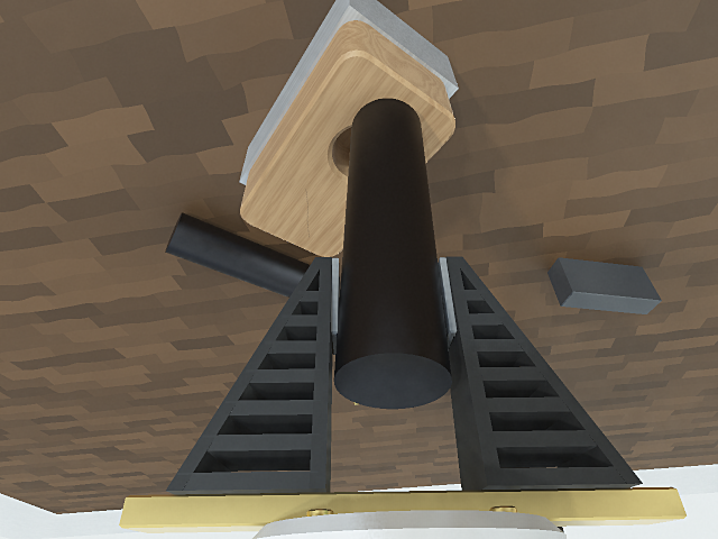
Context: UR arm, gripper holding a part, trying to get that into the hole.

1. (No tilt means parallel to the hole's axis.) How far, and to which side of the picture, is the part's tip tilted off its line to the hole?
3° to the right
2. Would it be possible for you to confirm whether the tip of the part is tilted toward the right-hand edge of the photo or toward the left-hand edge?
It is tilted toward the right-hand edge.
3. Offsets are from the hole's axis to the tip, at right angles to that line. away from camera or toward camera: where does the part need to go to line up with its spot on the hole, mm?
away from camera, 14 mm
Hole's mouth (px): (365, 156)
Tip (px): (386, 131)
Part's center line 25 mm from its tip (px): (387, 167)
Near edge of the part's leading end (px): (384, 98)
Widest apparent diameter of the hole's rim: 66 px
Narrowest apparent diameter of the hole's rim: 56 px
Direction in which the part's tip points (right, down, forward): [0.03, -0.75, 0.66]
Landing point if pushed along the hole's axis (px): (385, 125)
